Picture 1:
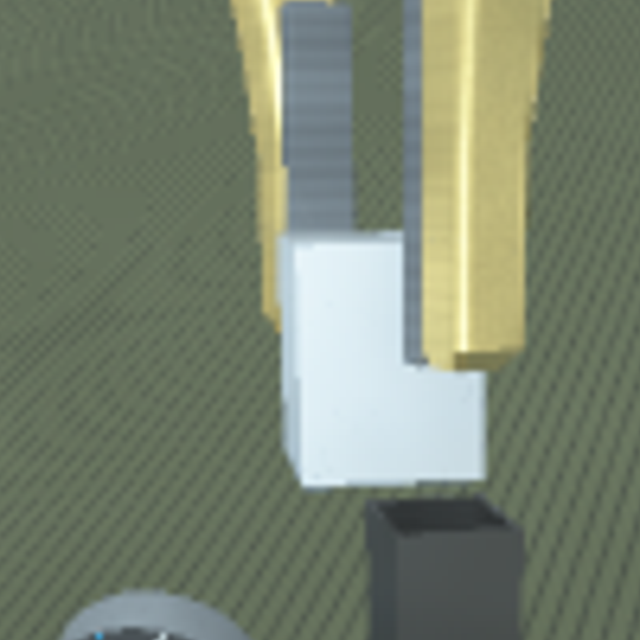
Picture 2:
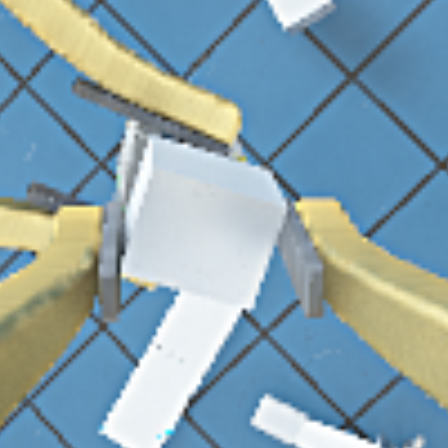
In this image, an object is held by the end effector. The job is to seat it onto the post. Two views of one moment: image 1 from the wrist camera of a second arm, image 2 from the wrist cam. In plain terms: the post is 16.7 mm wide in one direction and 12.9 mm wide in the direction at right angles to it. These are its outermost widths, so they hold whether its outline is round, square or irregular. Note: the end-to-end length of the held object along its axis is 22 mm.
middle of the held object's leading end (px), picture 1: [377, 464]
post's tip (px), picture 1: [441, 514]
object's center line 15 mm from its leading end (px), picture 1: [375, 312]
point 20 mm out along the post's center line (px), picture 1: [441, 315]
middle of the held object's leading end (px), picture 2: [195, 199]
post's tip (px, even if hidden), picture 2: [183, 224]
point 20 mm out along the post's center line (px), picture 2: [189, 263]
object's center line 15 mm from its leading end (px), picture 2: [200, 225]
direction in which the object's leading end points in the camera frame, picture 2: [-0.01, -0.28, 0.96]
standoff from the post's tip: 5.5 mm
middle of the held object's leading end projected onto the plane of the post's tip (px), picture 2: [193, 190]
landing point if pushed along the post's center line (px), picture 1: [378, 517]
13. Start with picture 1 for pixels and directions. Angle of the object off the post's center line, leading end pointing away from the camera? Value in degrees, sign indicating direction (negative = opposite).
0.0
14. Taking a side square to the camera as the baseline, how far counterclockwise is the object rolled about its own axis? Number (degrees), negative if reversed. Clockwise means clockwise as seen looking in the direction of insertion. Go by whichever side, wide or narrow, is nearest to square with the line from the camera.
7.8
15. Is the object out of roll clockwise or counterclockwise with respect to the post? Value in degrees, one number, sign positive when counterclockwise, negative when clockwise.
-2.5
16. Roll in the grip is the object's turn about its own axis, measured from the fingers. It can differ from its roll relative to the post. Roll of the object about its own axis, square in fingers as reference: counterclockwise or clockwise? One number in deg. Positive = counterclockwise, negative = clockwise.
-18.5
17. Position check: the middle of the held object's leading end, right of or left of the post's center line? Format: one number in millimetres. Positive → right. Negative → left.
-6.4
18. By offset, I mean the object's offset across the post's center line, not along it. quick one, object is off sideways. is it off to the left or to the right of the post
to the left
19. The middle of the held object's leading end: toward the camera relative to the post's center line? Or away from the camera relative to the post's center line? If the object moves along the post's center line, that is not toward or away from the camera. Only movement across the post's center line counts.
toward
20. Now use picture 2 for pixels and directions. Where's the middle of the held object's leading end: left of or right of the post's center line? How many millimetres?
2.6 mm right
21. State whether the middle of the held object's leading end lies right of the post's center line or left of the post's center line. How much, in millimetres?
2.6 mm right
